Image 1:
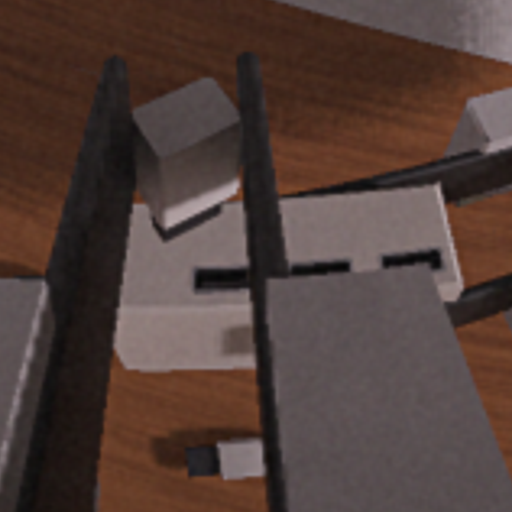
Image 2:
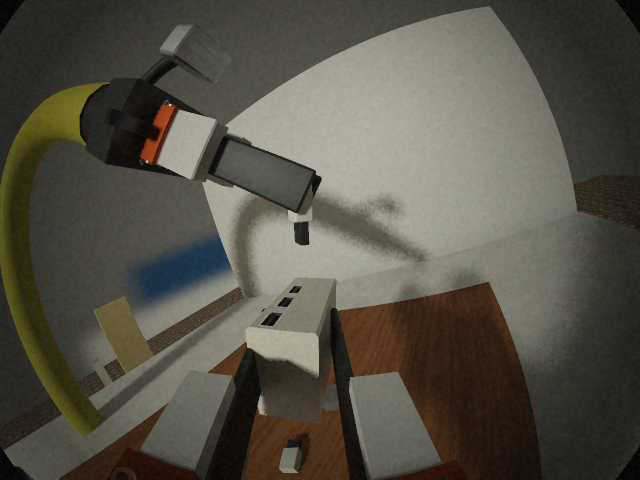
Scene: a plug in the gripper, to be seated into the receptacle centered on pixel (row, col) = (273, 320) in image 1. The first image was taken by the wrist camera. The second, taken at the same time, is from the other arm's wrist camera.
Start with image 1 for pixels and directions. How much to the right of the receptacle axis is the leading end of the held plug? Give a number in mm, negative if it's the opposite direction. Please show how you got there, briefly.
Tip at (186, 219), receptacle at (320, 273)
Gap along the axis ≈ 23.8 mm
Pushed straight in, it lands at (195, 269)
Its miss has a component of 125.0 px left
Scale that way ≈ 4.96 px/mm
Offset = 125.0 / 4.96 = 25.2 mm
Answer: -25.2

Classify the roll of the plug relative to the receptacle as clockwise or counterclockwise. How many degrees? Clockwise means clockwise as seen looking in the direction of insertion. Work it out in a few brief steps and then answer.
Across its tip, its midline runs from (157, 234) to (215, 205)
Matched to the receptacle, that would run from (153, 219) to (220, 219)
So it's rolled about 30° counterclockwise
Answer: counterclockwise, 30°

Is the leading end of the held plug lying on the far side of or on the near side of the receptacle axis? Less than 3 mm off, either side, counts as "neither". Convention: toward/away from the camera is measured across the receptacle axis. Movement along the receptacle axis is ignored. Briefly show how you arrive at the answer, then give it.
Image 1: tip at (186, 219), receptacle at (320, 273)
Image 2: tip at (301, 243), receptacle at (285, 301)
Let g be the gap along the axis, d the offset away from image 1's camera, and s the offset to the right in image 1
s ≈ -25.2 mm
In image 1 it looks 5.6 mm out along the axis: 0.39 g + 0.9 d + 0.18 s = 5.6
In image 2 it looks 30.4 mm out along the axis: 0.94 g - 0.12 d - 0.33 s = 30.4
Solving: g = 23.6 mm, d = 1.0 mm
Answer: neither

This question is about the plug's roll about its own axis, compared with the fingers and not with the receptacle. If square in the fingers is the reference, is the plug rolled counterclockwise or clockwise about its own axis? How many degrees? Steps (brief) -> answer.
Across its tip, its midline runs from (157, 234) to (215, 205)
Square in the fingers, that would run from (153, 219) to (220, 219)
So it's rolled about 30° counterclockwise
Answer: counterclockwise, 30°

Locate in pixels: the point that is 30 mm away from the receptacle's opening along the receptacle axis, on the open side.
(331, 207)

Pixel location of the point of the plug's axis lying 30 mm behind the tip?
(186, 135)

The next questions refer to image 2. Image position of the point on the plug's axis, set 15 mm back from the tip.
(300, 215)

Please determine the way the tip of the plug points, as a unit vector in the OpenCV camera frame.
[0.05, 0.99, 0.16]

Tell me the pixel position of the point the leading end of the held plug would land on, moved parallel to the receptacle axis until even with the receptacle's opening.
(302, 286)
